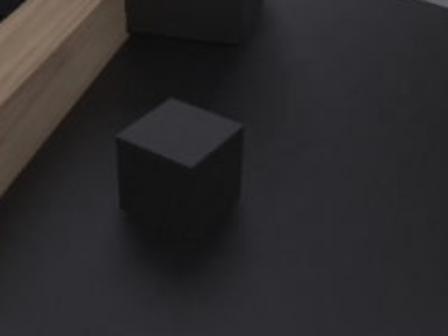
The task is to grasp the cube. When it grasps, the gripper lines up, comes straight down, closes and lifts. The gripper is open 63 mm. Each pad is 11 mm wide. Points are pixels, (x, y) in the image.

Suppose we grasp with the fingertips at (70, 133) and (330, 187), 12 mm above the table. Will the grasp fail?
No.
